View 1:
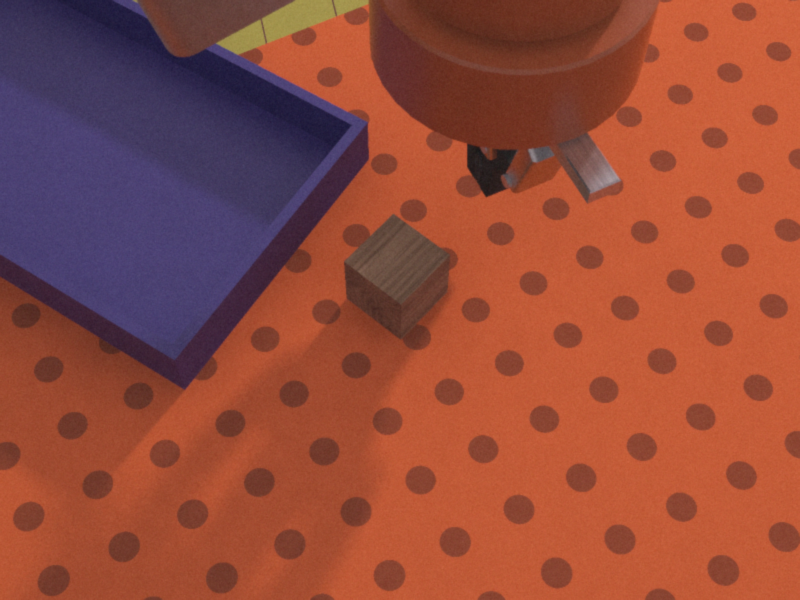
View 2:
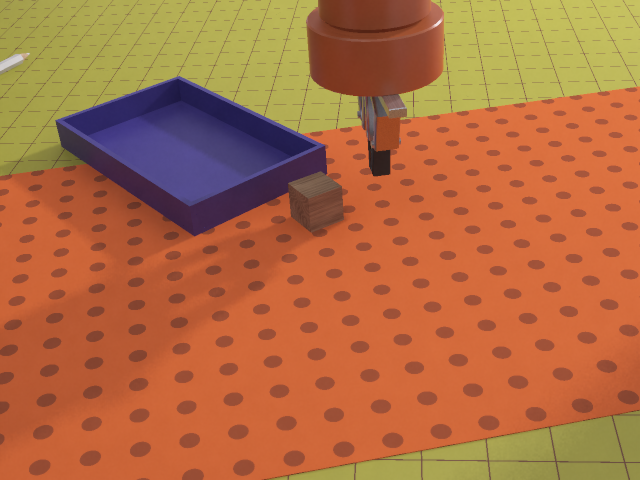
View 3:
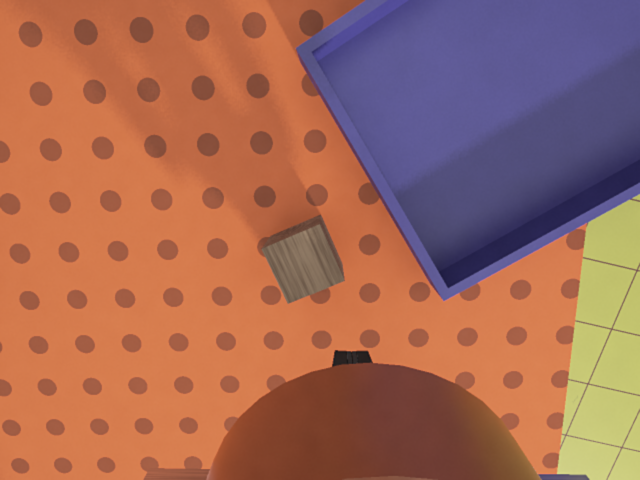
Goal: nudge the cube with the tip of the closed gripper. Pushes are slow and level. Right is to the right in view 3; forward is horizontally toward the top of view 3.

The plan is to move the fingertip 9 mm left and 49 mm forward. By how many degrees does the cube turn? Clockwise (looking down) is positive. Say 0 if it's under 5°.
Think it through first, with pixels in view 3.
The push goes from (351, 362) to (331, 251).
In view 3, it goes mostly up.
The center of mass is at (305, 256). Projected to the push's height, it's at (304, 260).
The push's line passes right of the center of mass.
Pushing up, right of the center of mass, turns it counterclockwise.
Answer: -42

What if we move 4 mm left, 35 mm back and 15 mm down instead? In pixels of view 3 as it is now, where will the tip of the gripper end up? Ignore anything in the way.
(340, 410)

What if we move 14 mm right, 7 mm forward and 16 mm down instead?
(379, 329)

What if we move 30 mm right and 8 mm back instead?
(421, 379)
